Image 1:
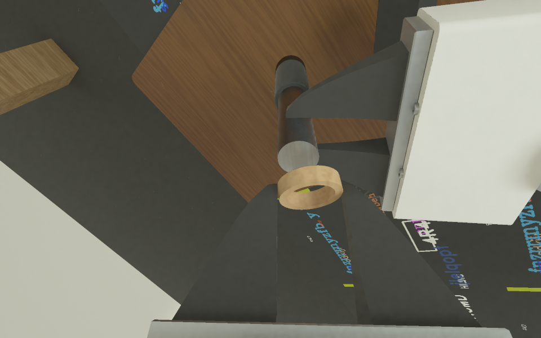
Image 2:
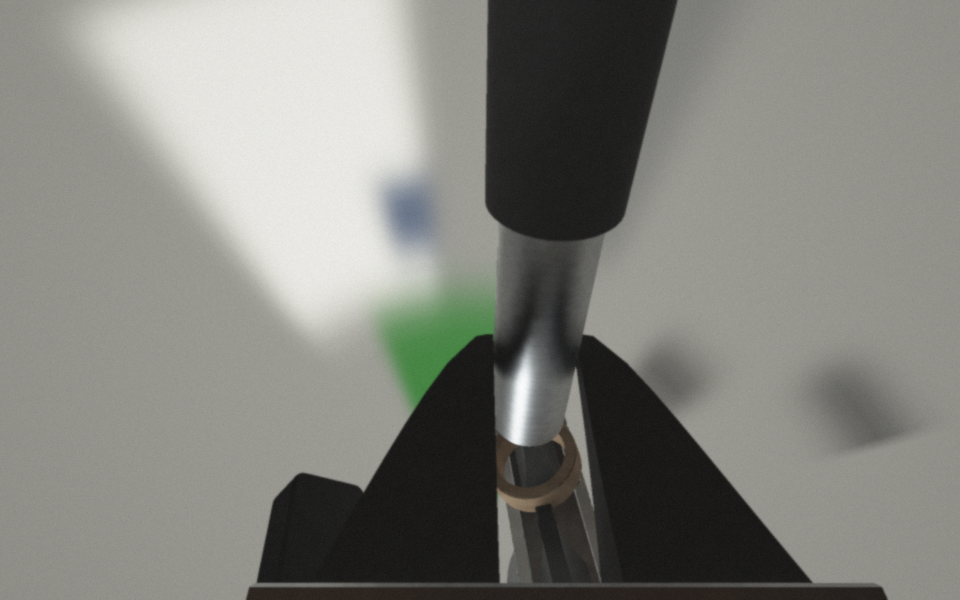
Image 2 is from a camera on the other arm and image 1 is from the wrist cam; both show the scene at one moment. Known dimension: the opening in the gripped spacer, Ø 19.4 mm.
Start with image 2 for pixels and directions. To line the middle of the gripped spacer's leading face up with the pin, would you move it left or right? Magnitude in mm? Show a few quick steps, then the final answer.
Leading end at x=530, y=454, pin at x=527, y=413
Gap along the axis ≈ 14.5 mm
Pushed straight on, it lands at x=534, y=424
Its miss has a component of 8.5 px right
Scale that way ≈ 3.95 px/mm
Offset = 8.5 / 3.95 = 2.2 mm
Final answer: left, 2.2 mm
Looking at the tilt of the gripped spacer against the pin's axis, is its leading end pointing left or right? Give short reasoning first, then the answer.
Leading end at x=530, y=454
10 mm back along its center line: x=539, y=473
If it were straight, that would be at x=527, y=472
The difference has a component of 12.3 px right
At about 3.53 px/mm, that's 12.3 / 3.53 = 3.5 mm
Its tail end leans asin(3.5 / 10) = 20° that way, so its leading end points left
Final answer: left
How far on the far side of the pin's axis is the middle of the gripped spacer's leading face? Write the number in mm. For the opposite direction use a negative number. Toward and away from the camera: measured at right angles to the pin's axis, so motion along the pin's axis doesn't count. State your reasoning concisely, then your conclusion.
Image 2: leading end at x=530, y=454, pin at x=527, y=413
Image 1: leading end at x=308, y=181, pin at x=298, y=158
Let g be the gap along the axis, d the offset away from image 2's camera, and s the offset to the right in image 2
s ≈ 2.2 mm
In image 2 it looks 10.6 mm out along the axis: 0.57 g - 0.82 d + 0.01 s = 10.6
In image 1 it looks 9.9 mm out along the axis: 0.6 g + 0.16 d + 0.78 s = 9.9
Solving: g = 14.4 mm, d = -2.9 mm
Final answer: -2.9
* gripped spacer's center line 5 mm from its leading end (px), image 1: x=310, y=192
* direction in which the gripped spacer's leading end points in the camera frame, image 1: [-0.09, -0.85, 0.52]
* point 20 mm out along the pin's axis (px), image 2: x=522, y=454
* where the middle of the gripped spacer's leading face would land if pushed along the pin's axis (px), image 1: x=305, y=160
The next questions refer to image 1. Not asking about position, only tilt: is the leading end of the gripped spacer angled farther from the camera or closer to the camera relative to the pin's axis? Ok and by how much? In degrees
closer, 20°
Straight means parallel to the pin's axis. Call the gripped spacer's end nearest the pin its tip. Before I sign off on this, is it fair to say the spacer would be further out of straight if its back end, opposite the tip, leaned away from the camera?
Yes
